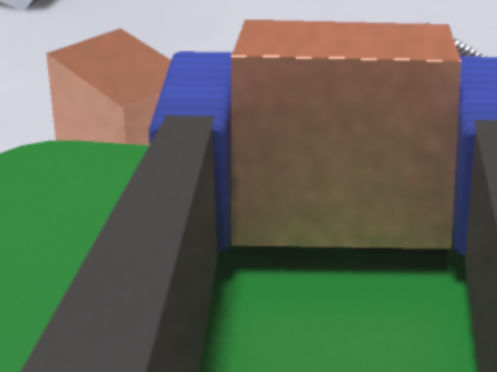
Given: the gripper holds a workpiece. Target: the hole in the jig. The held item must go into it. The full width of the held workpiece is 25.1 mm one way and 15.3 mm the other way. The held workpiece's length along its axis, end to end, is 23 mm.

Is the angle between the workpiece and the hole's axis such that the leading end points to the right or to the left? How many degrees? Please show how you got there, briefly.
Leading end at [342, 218]
20 mm back along its center line: [346, 59]
If it were straight, that would be at [345, 73]
The difference has a component of 0.9 px to the right
At about 8.72 px/mm, that's 0.9 / 8.72 = 0.1 mm
Its top leans asin(0.1 / 20) = 0° that way
So: 0 degrees
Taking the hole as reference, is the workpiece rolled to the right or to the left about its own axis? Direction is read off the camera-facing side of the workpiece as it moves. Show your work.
Across its leading end, its midline runs from [237, 216] to [445, 219]
Matched to the hole, that would run from [239, 211] to [446, 224]
So it's rolled about 6° to the right
So: Right
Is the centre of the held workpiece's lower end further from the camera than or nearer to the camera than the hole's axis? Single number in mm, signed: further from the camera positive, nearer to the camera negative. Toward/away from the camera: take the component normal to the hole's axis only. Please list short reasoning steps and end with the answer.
Leading end at [342, 218], hole at [345, 220]
Gap along the axis ≈ 3.3 mm
Pushed straight in, it lands at [341, 240]
Its miss has a component of 20.4 px nearer to the camera
Scale that way ≈ 5.02 px/mm
Offset = 20.4 / 5.02 = 4.1 mm
So: -4.1
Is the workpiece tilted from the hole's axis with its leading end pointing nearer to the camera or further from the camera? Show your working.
If it were straight, the workpiece would be seen about 53° from end-on
It's seen about 65° from end-on
Its top leans 65 - 53 = 12° further from the camera, so its leading end points nearer to the camera
So: Nearer
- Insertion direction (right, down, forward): [-0.04, 0.91, 0.42]
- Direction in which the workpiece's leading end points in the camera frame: [-0.04, 0.97, 0.23]
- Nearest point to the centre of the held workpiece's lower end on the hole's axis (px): [346, 198]
